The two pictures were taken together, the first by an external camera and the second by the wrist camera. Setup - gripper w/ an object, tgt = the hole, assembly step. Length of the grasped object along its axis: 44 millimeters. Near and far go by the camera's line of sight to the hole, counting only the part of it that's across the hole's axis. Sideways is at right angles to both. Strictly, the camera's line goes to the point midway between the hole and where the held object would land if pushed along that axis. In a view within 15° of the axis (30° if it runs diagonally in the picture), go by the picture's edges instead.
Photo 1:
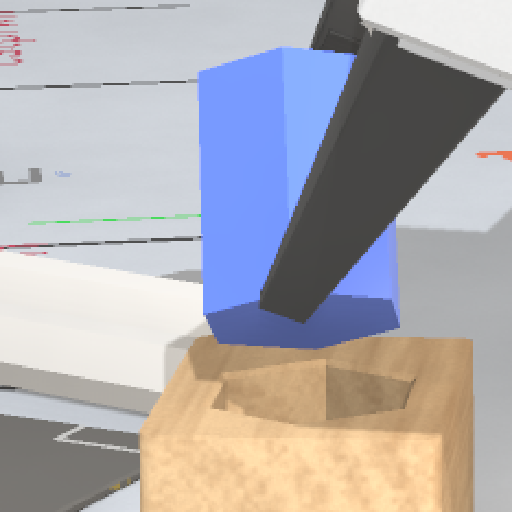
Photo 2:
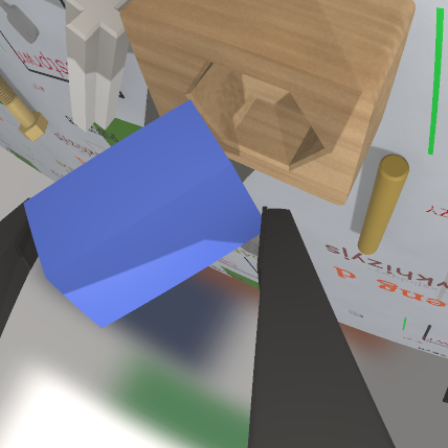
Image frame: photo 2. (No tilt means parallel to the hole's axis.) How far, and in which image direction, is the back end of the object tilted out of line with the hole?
26° to the left
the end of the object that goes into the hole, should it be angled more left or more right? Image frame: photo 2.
left
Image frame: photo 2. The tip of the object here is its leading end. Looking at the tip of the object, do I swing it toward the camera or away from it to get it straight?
Away
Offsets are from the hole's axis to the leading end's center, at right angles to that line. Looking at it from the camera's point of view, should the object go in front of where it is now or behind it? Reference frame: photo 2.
front
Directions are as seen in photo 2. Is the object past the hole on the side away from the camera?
Yes
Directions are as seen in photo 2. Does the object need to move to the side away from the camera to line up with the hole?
No
